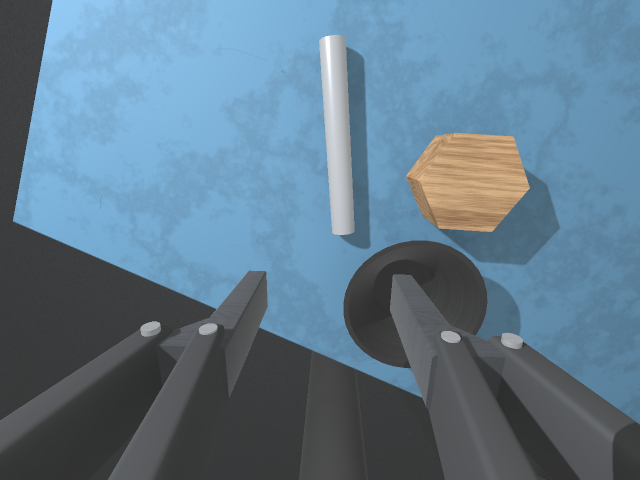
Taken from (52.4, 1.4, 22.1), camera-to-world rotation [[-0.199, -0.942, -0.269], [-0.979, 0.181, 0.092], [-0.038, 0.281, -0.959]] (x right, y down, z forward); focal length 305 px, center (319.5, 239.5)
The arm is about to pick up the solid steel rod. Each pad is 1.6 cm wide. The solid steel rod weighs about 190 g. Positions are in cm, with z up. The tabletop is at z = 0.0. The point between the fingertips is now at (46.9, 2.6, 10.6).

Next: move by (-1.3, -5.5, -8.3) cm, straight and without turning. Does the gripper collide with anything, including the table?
Yes
